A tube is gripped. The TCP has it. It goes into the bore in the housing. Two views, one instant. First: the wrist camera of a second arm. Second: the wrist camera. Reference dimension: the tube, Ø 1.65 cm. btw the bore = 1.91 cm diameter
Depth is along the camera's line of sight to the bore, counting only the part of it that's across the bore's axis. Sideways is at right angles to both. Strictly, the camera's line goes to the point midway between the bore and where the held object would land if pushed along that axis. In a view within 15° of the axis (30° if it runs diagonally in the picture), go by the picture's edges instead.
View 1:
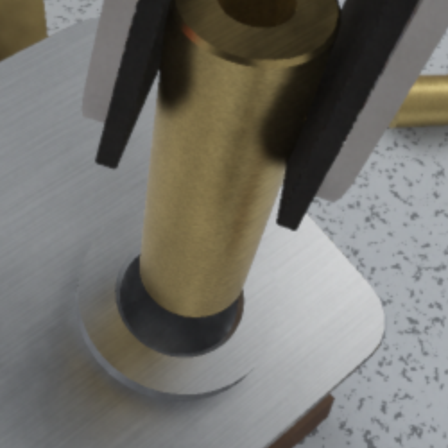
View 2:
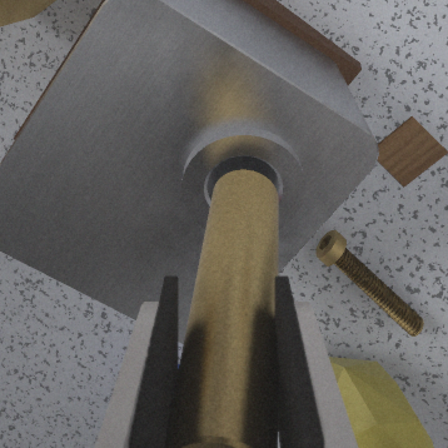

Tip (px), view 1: (193, 267)
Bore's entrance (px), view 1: (180, 294)
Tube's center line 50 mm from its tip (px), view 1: (244, 50)
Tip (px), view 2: (245, 198)
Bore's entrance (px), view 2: (243, 189)
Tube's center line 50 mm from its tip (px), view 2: (223, 421)
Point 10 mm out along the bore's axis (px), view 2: (244, 216)
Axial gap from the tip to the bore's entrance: 6.1 mm
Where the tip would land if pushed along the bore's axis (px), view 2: (244, 182)
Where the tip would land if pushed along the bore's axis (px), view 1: (185, 282)
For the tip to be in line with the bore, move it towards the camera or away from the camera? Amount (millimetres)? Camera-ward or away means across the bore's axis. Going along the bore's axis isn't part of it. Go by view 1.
Towards, 2.3 mm
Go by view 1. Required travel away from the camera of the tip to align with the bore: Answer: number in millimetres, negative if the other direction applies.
-2.3
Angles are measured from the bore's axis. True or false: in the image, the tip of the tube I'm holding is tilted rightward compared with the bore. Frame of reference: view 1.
True
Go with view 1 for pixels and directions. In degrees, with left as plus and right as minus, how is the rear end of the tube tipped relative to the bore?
+6°
